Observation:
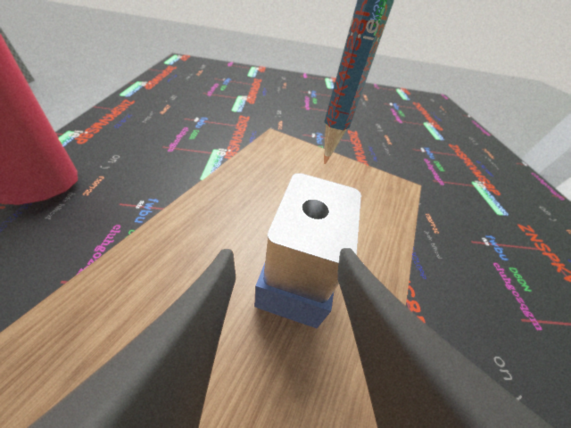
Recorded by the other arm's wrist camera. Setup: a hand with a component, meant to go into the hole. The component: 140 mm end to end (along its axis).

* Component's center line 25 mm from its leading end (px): [341, 109]
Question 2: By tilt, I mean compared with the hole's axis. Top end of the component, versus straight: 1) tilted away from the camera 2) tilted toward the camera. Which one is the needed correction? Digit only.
2
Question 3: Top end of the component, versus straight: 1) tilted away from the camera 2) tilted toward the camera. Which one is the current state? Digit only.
1
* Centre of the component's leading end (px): [324, 163]
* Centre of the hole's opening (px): [315, 208]
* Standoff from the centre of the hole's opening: 27.5 mm
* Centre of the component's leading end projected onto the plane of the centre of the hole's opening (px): [312, 203]
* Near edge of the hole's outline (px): [312, 218]
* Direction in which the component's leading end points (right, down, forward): [-0.15, 0.72, 0.67]
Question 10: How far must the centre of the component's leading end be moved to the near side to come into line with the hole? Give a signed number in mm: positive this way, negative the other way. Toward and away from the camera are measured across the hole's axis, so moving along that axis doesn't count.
3.4
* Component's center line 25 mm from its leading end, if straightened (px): [340, 110]
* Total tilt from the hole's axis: 5.4 deg
